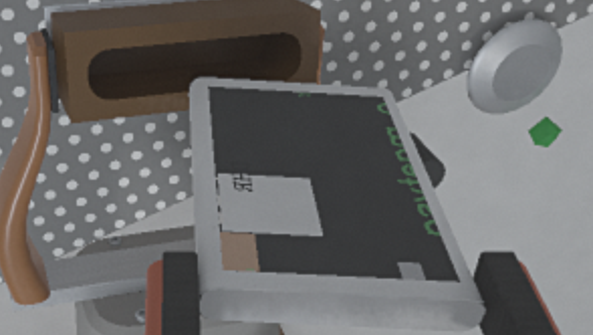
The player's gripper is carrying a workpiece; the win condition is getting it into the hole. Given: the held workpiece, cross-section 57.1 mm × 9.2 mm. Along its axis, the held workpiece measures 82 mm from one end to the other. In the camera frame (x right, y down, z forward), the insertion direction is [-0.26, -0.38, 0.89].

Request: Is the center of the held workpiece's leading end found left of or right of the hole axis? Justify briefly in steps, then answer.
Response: Leading end at [290, 96], hole at [197, 65]
Gap along the axis ≈ 9.5 mm
Pushed straight in, it lands at [278, 87]
Its miss has a component of 81.3 px right
Scale that way ≈ 3.33 px/mm
Offset = 81.3 / 3.33 = 24.4 mm
Answer: right
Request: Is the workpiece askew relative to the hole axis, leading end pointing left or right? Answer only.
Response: right
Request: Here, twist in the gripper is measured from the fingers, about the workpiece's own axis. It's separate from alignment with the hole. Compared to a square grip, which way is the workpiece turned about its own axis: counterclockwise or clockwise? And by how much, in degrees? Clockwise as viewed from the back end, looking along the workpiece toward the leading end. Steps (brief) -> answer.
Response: Across its leading end, its midline runs from [189, 90] to [391, 102]
Square in the fingers, that would run from [189, 96] to [392, 96]
So it's rolled about 4° clockwise
Answer: clockwise, 4°
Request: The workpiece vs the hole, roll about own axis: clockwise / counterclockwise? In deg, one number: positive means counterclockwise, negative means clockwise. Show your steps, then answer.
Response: Across its leading end, its midline runs from [189, 90] to [391, 102]
Matched to the hole, that would run from [189, 96] to [392, 96]
So it's rolled about 4° clockwise
Answer: -4
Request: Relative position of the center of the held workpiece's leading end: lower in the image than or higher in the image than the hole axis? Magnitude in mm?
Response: lower, 8.0 mm
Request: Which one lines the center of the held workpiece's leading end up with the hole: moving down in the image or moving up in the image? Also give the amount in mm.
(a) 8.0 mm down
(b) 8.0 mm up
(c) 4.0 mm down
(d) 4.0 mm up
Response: b
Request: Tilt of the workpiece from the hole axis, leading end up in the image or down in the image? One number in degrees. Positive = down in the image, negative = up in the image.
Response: -14
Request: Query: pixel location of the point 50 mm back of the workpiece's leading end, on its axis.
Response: [317, 208]
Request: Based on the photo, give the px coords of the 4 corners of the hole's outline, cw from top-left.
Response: [86, 51], [301, 30], [300, 79], [90, 102]
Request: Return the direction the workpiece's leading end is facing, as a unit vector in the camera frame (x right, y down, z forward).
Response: [0.00, -0.60, 0.80]
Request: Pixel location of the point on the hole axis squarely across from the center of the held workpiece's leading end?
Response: [208, 74]
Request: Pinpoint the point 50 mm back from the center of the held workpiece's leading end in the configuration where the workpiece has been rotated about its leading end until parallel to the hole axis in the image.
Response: [379, 160]
